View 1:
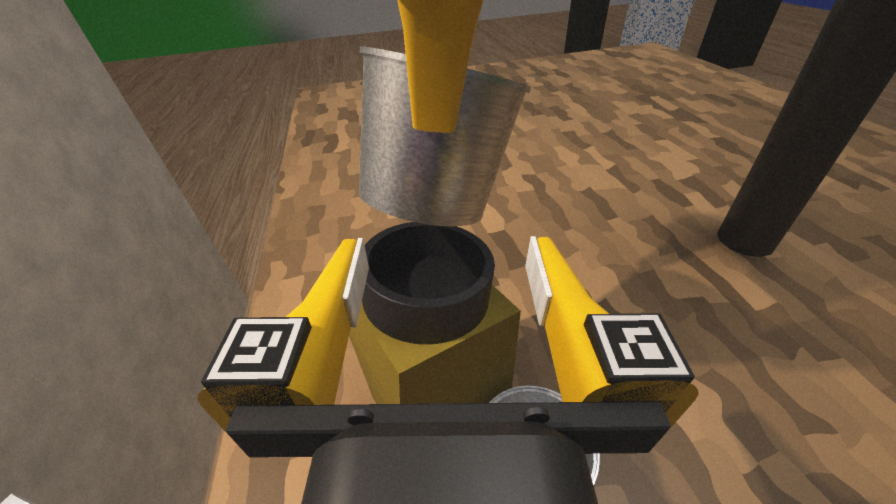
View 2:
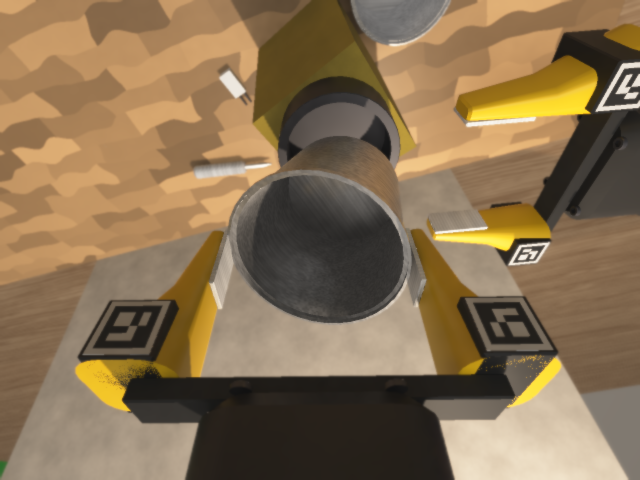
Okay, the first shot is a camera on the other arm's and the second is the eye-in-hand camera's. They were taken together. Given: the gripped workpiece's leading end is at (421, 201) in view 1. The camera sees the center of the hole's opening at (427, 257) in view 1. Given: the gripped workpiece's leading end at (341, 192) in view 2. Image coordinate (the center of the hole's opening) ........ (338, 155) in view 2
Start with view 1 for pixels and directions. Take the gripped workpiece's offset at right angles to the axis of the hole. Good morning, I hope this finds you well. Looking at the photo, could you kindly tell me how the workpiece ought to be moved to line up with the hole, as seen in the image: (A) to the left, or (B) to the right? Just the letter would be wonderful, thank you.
B
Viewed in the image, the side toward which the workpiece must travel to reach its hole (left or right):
Right
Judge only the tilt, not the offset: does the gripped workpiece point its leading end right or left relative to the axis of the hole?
Left
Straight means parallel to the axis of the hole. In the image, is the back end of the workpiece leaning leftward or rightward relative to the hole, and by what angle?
Rightward, 9°
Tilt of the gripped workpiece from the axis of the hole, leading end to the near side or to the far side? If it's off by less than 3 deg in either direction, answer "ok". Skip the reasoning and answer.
Near side
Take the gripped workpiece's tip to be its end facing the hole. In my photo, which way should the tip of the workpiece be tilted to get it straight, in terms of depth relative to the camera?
Away from the camera
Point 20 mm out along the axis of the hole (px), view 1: (428, 223)
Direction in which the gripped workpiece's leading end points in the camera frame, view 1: [-0.21, 0.89, 0.40]
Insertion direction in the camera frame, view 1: [-0.06, 0.79, 0.61]
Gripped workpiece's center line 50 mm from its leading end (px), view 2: (317, 252)
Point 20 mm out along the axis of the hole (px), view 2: (340, 175)
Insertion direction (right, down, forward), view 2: [-0.01, -0.68, 0.74]
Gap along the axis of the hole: 30.7 mm
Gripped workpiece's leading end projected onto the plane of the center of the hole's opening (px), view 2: (338, 160)
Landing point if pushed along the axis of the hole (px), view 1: (420, 256)
